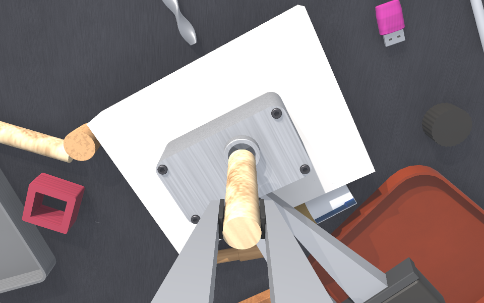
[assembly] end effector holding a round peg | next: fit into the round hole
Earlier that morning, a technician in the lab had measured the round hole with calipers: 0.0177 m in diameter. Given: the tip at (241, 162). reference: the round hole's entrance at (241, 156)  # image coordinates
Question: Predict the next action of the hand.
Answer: It's lined up and straight, so push it straight in.
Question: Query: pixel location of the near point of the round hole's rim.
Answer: (241, 143)
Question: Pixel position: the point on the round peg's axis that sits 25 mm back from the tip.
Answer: (241, 180)
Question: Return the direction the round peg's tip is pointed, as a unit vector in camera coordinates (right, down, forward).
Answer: [0.00, -0.39, 0.92]
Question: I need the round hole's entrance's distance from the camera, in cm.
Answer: 24.3 cm
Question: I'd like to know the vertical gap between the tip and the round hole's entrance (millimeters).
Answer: 9
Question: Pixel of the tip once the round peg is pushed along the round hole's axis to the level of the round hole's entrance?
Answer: (241, 156)
